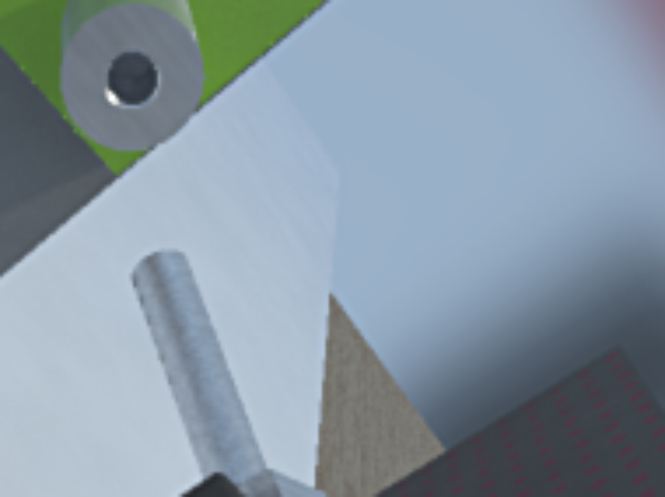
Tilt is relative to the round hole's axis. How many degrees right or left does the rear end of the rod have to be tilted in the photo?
11° left.
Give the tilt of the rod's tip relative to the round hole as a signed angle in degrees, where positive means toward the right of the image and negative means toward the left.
-11°
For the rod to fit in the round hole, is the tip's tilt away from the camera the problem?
No
